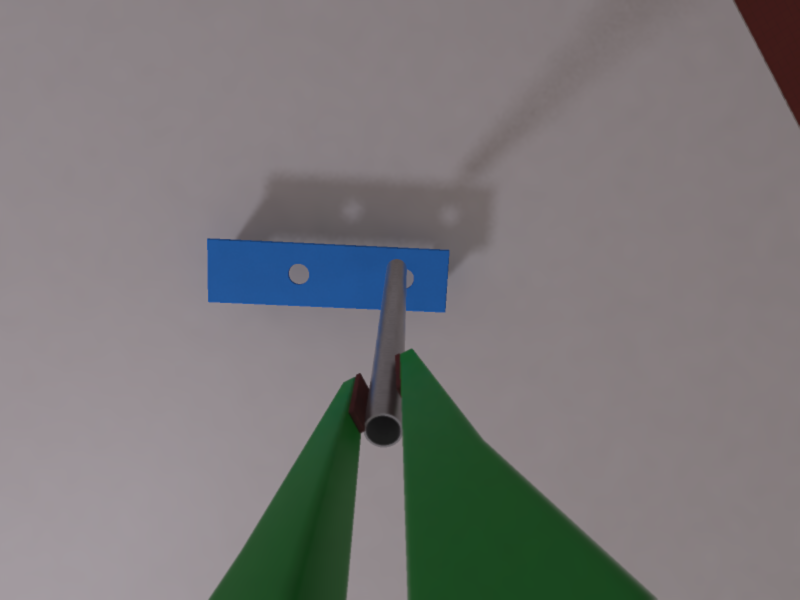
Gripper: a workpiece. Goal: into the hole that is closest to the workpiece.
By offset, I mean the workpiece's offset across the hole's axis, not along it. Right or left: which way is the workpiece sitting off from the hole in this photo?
left

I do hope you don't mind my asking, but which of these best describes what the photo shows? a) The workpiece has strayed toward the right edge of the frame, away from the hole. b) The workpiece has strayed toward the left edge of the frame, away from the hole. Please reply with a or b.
b

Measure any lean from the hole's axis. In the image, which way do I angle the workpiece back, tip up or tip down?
Tip down

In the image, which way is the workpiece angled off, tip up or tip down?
Tip up

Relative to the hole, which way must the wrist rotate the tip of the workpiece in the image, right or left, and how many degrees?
Left, 3 degrees

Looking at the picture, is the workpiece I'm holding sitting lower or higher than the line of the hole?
higher
